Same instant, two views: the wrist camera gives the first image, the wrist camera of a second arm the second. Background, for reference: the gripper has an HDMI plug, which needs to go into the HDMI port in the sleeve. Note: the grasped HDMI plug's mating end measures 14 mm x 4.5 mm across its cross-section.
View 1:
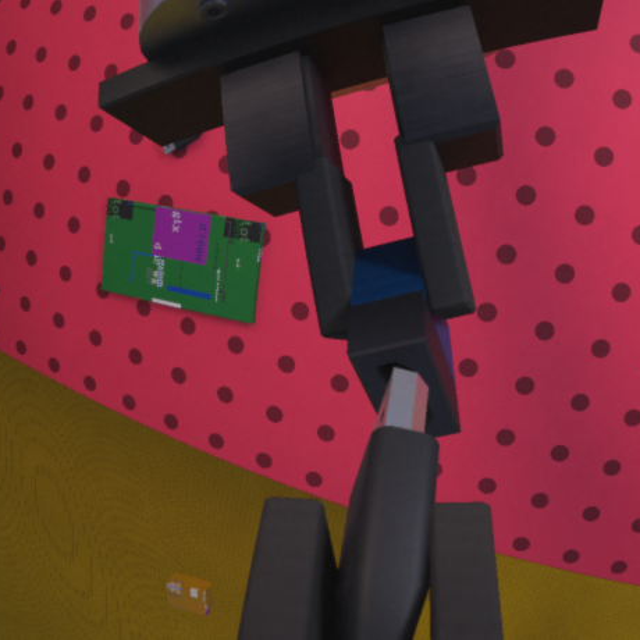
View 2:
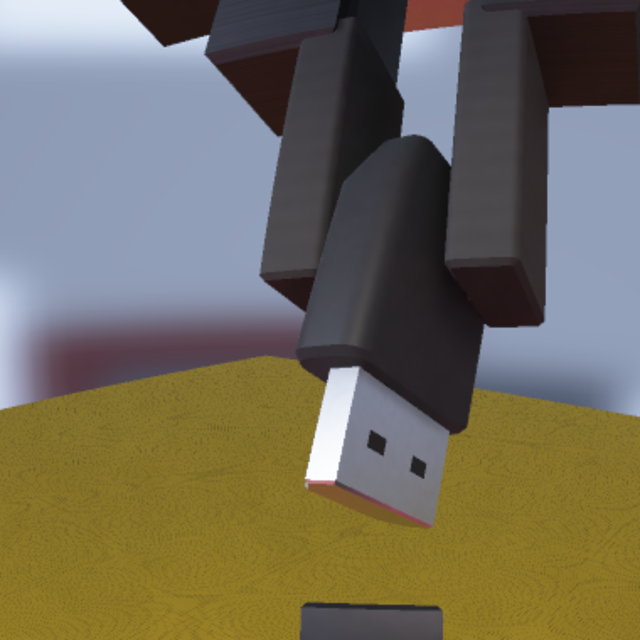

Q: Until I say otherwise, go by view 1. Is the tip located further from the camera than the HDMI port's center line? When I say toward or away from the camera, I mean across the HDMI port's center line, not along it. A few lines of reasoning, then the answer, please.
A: View 1: tip at x=400, y=405, HDMI port at x=407, y=398
View 2: tip at x=364, y=507, HDMI port at x=381, y=606
Let g be the gap along the axis, d the offset away from view 1's camera, and s the offset to the right in view 1
s ≈ -1.0 mm
In view 1 it looks 0.9 mm out along the axis: 0.74 g + 0.67 d + 0.01 s = 0.9
In view 2 it looks 7.7 mm out along the axis: 1.0 g - 0.01 d = 7.7
Solving: g = 7.6 mm, d = -7.1 mm
Answer: No
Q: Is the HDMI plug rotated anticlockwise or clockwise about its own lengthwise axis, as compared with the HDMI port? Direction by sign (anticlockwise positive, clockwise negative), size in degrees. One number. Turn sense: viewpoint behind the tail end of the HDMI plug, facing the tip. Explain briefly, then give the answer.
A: Across its tip, its midline runs from x=381, y=401 to x=418, y=409
Matched to the HDMI port, that would run from x=382, y=407 to x=418, y=404
So it's rolled about 30° clockwise
Answer: -30
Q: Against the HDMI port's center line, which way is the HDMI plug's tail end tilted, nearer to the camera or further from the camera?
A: Further
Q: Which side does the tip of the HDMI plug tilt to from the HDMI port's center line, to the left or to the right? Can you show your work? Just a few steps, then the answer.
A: Tip at x=400, y=405
20 mm back along its center line: x=380, y=560
If it were straight, that would be at x=405, y=554
The difference has a component of 26.0 px to the left
At about 10.07 px/mm, that's 26.0 / 10.07 = 2.6 mm
Its tail end leans asin(2.6 / 20) = 7° that way, so its tip points to the right
Answer: Right
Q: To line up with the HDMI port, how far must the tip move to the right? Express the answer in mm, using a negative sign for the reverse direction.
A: 1.0
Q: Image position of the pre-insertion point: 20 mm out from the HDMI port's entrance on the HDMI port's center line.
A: x=413, y=525
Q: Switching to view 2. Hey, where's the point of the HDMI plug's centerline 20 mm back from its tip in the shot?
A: x=411, y=282
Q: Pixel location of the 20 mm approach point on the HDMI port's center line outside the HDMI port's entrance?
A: x=388, y=383
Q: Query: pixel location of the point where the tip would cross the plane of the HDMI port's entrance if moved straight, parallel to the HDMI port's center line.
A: x=362, y=604
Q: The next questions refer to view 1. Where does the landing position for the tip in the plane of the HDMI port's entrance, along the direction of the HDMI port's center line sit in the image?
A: x=399, y=361
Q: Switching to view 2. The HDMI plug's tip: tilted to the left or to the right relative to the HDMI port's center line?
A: Left
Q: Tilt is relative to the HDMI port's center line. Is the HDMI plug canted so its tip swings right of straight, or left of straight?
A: Left
